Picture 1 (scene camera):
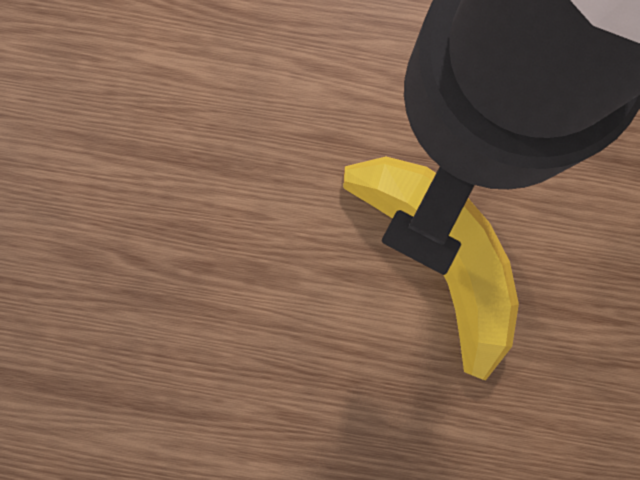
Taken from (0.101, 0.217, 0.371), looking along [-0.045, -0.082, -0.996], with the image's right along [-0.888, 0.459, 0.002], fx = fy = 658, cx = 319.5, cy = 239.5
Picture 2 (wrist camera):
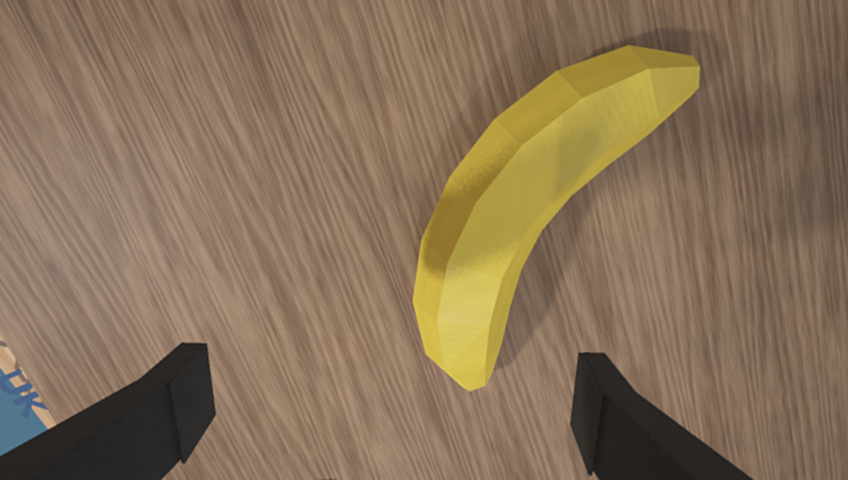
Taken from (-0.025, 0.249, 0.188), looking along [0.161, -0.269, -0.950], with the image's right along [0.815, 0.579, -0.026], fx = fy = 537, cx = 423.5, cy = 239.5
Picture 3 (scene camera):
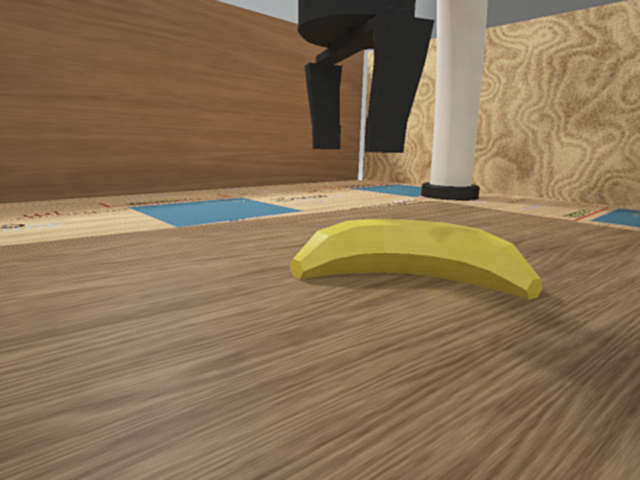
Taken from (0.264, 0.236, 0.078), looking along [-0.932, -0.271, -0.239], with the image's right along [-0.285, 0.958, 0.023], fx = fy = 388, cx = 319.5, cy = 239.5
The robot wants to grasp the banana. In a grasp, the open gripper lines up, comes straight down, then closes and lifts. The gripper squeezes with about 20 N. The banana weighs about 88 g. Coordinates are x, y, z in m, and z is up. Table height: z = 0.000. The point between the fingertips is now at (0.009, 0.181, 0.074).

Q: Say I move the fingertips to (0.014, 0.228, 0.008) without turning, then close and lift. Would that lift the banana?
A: Yes.

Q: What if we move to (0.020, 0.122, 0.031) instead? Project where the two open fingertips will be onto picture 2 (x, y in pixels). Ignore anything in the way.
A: (208, 443) and (457, 450)

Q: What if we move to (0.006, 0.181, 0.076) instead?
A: (199, 377) and (566, 387)
